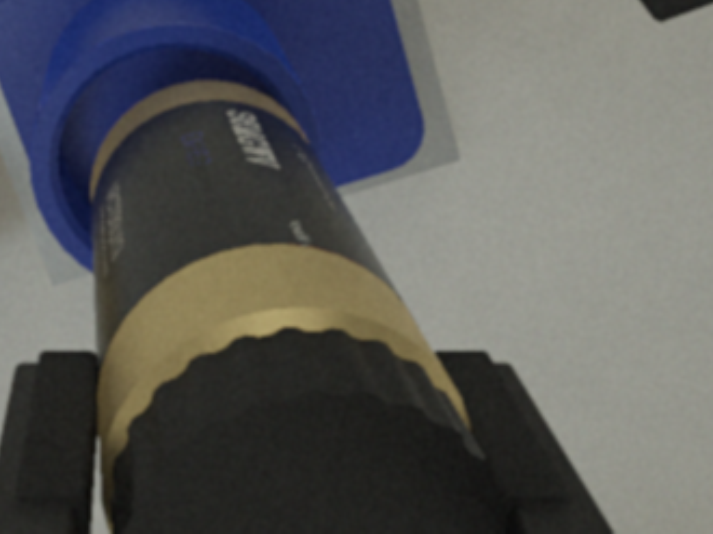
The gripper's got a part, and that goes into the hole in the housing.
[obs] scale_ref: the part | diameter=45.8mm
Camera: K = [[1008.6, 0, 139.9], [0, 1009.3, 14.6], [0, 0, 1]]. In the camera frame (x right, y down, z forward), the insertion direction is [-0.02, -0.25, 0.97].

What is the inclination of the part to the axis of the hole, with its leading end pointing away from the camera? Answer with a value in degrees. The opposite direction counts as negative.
-0.5
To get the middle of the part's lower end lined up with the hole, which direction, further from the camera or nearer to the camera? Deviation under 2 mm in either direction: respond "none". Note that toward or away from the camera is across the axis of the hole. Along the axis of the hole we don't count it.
Nearer
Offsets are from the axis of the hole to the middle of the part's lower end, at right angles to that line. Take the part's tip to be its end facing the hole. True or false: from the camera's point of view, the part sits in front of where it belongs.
False
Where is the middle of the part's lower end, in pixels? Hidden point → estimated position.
(203, 184)
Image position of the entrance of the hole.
(176, 165)
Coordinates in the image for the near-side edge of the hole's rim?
(157, 52)
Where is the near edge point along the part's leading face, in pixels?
(187, 89)
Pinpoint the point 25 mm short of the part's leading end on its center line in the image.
(219, 242)
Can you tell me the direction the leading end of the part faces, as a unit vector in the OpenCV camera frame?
[-0.06, -0.25, 0.97]
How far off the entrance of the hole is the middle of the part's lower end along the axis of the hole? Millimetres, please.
6 mm
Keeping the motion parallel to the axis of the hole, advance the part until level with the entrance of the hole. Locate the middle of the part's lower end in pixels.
(200, 172)
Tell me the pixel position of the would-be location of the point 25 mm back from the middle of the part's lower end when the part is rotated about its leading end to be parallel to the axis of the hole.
(214, 241)
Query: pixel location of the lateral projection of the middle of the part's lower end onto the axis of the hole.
(178, 177)
